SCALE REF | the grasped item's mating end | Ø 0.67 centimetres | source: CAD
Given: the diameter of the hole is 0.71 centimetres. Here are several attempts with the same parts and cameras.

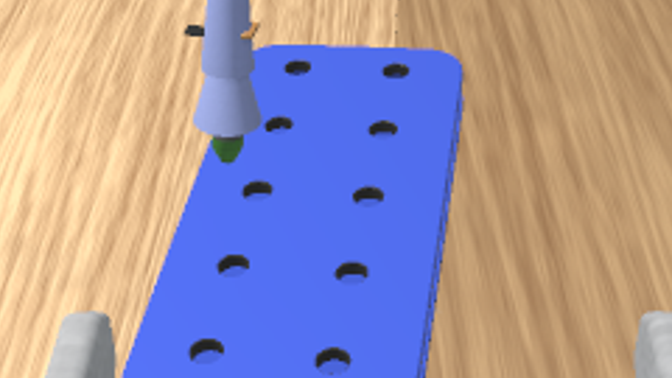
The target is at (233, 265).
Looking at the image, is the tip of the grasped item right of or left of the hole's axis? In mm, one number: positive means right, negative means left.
2.6

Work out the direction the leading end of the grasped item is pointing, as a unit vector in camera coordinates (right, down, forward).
[-0.06, 0.83, 0.55]

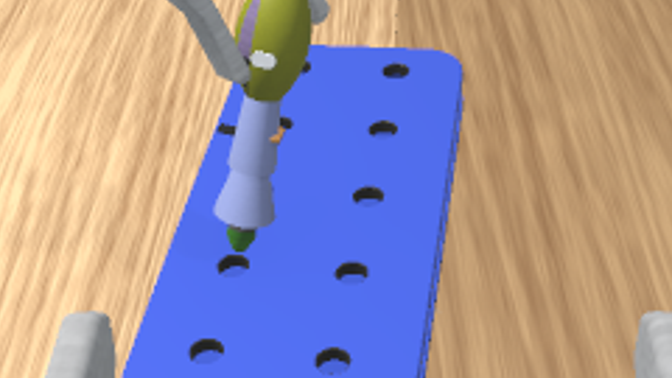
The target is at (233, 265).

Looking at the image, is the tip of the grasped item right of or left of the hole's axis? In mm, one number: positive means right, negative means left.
2.0

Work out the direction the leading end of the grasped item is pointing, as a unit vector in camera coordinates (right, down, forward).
[-0.19, 0.87, 0.46]

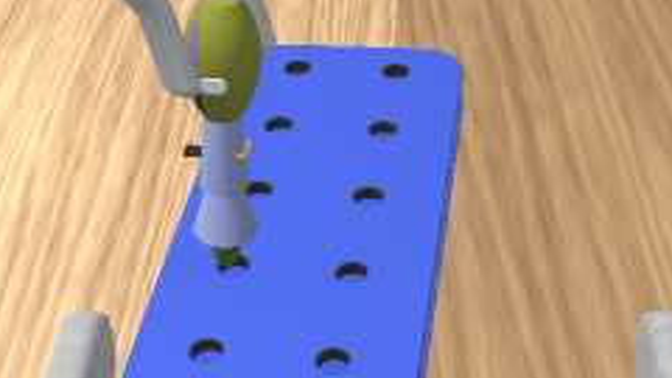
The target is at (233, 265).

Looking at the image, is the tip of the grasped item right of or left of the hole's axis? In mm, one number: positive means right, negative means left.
-1.3

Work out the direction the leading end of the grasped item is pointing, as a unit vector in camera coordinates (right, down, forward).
[-0.05, 0.81, 0.59]

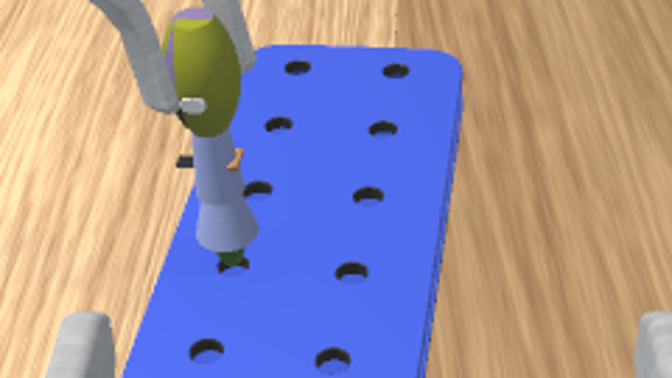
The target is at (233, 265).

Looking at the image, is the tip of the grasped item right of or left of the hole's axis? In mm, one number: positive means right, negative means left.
0.0

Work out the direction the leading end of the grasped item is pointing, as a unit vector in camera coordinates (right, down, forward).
[0.05, 0.75, 0.66]

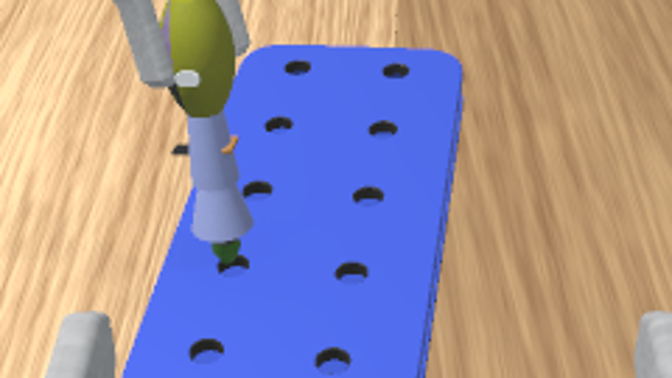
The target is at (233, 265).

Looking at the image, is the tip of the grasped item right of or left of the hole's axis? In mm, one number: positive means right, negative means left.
-0.9

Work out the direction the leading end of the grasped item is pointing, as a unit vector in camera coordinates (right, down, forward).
[0.07, 0.85, 0.53]

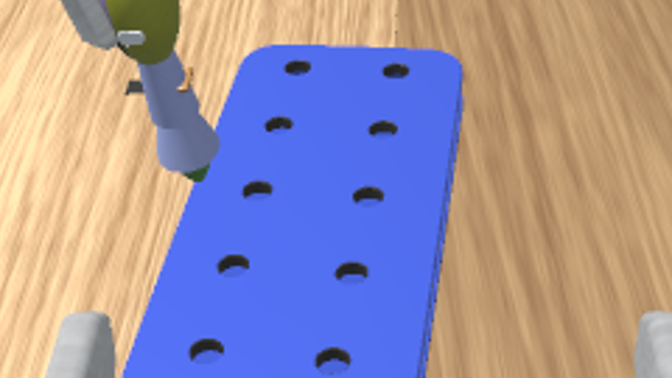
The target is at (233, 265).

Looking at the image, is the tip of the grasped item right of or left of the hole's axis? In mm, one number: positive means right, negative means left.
-4.2

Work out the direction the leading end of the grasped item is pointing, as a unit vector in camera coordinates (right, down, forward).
[0.13, 0.63, 0.77]

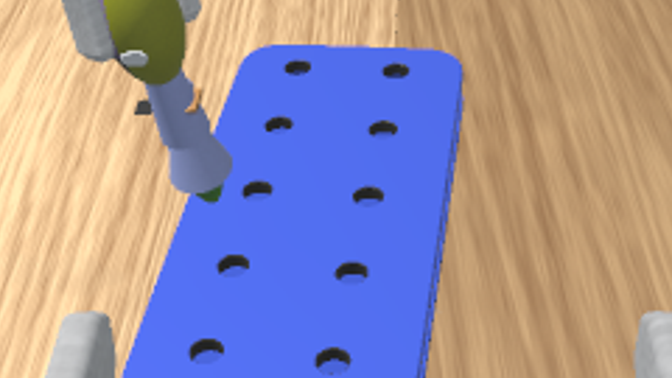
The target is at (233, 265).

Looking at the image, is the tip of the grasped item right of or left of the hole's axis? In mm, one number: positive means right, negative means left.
-1.9

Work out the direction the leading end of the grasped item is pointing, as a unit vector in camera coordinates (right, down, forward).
[0.17, 0.63, 0.75]

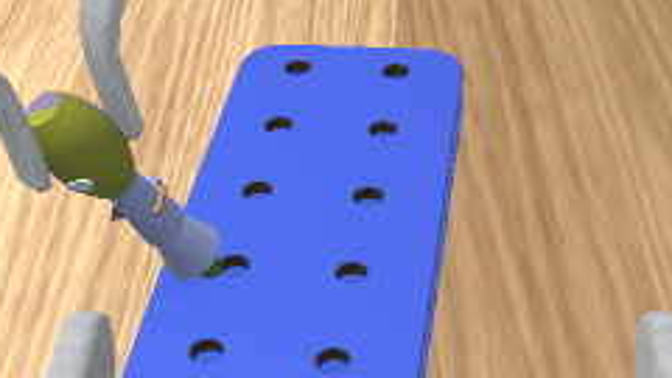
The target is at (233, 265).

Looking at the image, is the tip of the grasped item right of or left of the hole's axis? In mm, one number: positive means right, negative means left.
-4.4

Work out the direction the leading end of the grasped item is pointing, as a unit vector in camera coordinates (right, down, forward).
[0.41, 0.51, 0.76]
